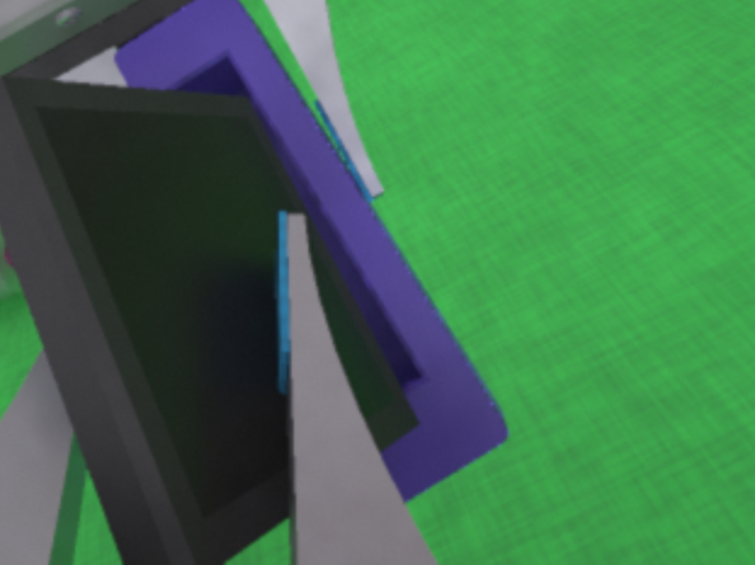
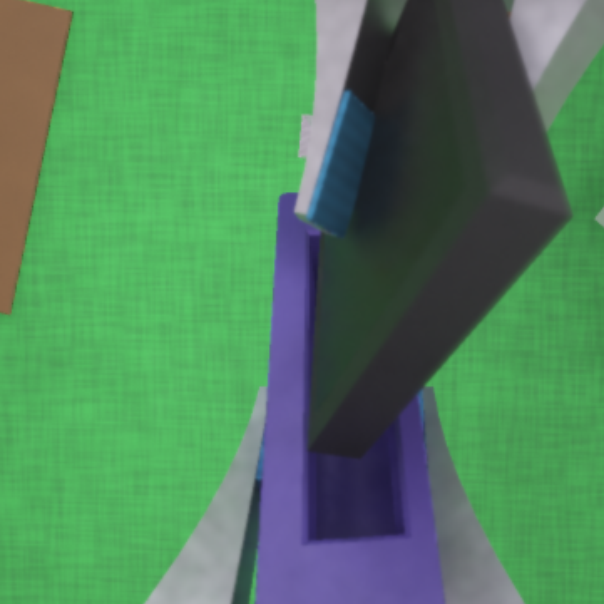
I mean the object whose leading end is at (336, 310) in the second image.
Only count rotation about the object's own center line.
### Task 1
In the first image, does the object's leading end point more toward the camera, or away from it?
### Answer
away
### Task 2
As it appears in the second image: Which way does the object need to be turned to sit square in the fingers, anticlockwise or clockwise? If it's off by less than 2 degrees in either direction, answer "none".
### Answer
clockwise
